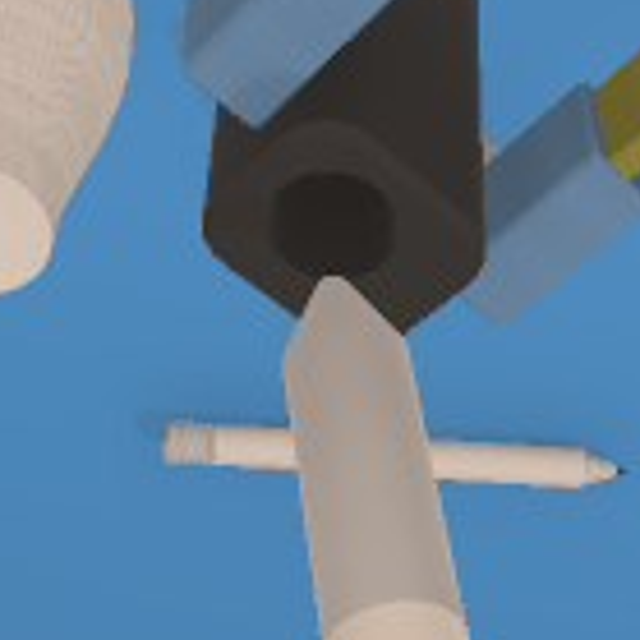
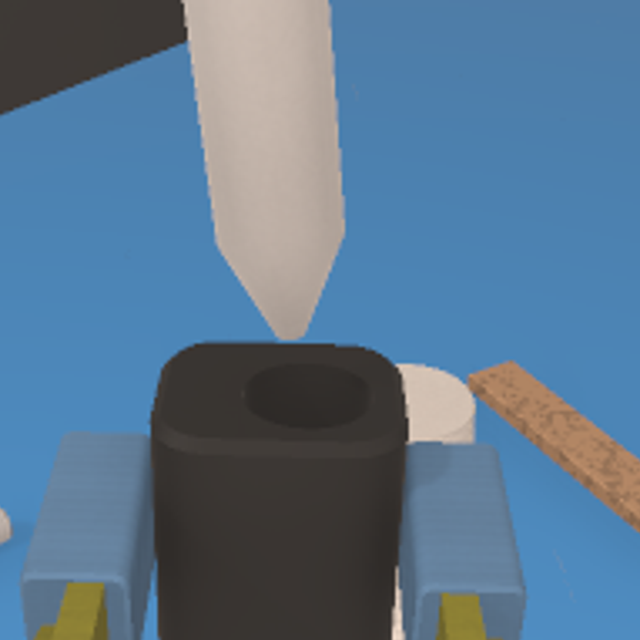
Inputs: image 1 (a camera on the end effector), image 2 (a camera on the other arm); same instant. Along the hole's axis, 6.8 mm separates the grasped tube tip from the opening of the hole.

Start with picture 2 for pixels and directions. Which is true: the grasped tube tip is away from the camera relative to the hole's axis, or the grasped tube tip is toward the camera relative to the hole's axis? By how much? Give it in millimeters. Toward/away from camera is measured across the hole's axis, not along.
Away, 1.9 mm

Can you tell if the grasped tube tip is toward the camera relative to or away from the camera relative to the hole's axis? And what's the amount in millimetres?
Away, 1.9 mm

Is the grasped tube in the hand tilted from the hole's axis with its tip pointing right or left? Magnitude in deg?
Right, 6°

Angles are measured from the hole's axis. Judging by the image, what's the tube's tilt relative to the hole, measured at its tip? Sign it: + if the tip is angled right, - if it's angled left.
6°

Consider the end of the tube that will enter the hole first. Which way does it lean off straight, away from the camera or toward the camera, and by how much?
Away from the camera, 6°

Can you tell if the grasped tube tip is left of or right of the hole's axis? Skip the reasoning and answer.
Left

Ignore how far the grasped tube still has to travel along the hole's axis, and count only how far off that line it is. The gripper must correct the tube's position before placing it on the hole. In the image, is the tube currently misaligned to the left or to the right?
To the left
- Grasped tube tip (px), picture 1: (332,287)
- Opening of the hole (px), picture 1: (332,227)
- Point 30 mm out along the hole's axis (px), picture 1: (322,418)
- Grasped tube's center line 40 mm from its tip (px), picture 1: (381,560)
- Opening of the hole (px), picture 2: (307,394)
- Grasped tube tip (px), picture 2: (290,331)
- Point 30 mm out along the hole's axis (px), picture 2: (316,132)
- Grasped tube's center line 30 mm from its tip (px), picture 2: (263,70)
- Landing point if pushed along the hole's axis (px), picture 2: (289,385)
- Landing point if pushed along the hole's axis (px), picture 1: (334,247)

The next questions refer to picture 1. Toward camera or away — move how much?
2.8 mm toward the camera.

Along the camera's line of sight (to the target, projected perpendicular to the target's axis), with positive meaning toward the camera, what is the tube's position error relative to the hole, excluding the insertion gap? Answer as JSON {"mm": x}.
{"mm": -2.8}
